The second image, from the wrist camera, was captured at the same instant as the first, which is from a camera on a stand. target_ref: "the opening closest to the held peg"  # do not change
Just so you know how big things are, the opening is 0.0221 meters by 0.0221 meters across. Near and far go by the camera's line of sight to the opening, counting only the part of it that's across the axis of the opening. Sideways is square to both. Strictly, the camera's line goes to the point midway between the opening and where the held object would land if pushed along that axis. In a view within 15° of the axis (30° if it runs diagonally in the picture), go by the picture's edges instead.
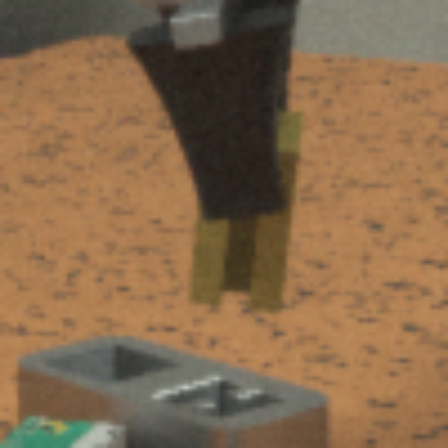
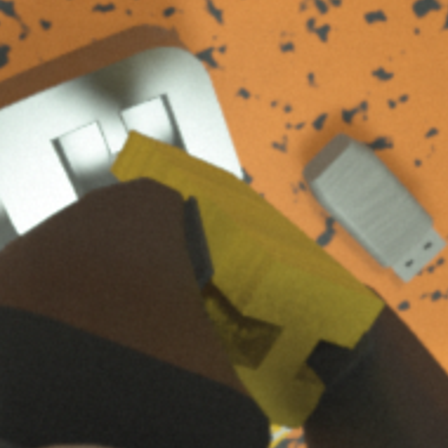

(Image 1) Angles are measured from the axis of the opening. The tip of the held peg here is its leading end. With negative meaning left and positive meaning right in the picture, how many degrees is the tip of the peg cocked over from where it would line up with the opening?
-4°

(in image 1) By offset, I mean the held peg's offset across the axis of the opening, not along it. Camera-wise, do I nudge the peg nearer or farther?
nearer

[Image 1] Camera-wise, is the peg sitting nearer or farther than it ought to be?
farther

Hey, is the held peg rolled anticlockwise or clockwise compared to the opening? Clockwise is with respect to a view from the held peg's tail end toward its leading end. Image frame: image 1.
Anticlockwise

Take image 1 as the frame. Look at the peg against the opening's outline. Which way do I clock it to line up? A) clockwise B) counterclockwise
A

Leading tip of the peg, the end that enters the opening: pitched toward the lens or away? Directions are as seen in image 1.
Away

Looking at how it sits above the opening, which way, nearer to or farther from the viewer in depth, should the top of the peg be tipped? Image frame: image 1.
Away from the viewer
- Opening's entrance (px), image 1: (220, 397)
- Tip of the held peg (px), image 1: (238, 286)
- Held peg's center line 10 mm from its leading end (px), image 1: (242, 247)
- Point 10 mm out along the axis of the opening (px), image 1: (220, 355)
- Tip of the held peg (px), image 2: (153, 207)
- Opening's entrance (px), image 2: (129, 168)
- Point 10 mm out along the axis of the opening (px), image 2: (138, 190)
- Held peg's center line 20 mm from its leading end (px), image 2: (212, 270)
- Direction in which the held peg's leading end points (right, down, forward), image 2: [-0.34, -0.55, 0.76]
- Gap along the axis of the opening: 25.9 mm
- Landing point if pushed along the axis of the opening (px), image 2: (129, 148)
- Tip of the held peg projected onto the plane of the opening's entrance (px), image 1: (236, 395)

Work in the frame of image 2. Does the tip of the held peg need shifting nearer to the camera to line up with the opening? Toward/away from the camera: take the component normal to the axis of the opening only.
No

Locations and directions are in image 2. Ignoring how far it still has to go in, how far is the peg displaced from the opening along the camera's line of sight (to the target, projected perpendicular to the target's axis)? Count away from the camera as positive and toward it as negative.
-4.0 mm
